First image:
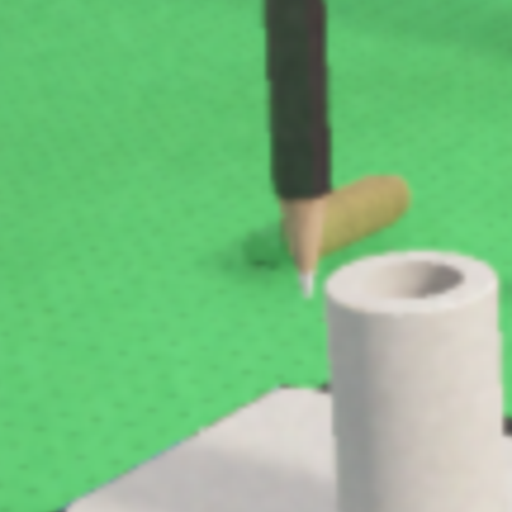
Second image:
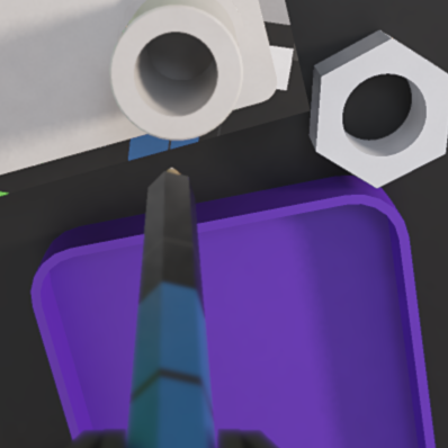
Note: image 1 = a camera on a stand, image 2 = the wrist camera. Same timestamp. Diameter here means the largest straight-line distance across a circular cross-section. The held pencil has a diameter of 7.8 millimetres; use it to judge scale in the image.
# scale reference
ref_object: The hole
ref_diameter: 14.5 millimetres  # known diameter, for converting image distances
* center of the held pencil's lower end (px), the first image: [306, 296]
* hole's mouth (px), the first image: [410, 279]
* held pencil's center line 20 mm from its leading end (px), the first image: [300, 148]
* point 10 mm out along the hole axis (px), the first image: [406, 208]
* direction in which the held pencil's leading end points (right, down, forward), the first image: [0.02, 0.97, 0.25]
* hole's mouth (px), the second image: [175, 74]
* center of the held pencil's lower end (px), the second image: [171, 170]
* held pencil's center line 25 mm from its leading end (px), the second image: [171, 214]
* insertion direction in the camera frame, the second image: [0.04, -0.38, 0.92]
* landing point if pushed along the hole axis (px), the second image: [172, 167]
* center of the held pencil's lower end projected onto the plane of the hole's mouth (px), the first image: [307, 310]
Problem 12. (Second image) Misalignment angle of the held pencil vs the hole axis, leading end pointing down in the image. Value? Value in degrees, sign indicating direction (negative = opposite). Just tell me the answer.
0
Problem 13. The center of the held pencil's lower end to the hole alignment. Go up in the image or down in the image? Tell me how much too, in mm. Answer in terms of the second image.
16.3 mm up
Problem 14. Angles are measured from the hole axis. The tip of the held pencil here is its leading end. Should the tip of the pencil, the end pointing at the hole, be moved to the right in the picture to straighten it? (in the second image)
Yes
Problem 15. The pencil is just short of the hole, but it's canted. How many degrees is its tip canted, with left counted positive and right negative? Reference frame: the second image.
+2°
